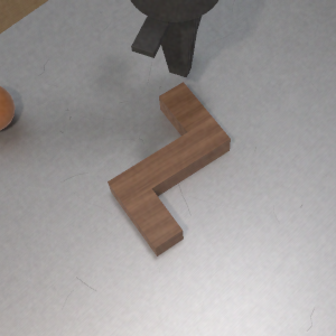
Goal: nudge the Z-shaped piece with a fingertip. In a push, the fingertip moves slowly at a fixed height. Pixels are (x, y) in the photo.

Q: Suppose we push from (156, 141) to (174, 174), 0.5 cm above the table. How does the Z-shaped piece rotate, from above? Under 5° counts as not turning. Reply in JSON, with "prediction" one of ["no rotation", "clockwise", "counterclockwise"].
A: {"prediction": "no rotation"}
